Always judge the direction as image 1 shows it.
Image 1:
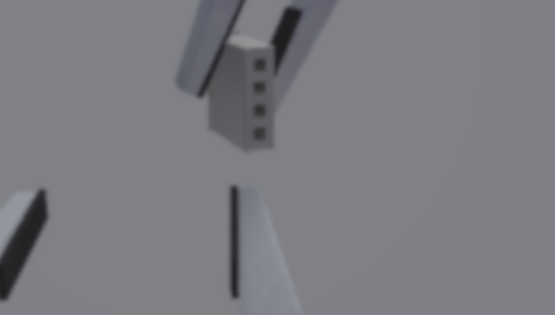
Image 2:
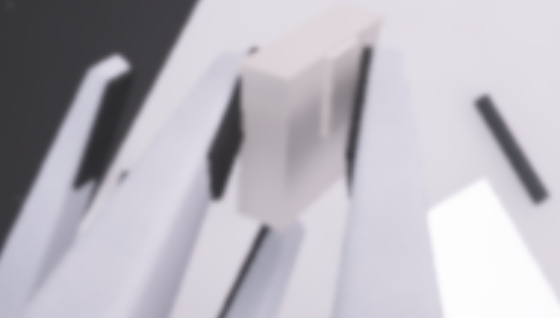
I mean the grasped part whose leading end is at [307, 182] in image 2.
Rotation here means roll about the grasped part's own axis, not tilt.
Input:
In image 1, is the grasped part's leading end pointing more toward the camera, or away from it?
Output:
toward
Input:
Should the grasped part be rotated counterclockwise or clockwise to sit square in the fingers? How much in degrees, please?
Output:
clockwise, 26 deg
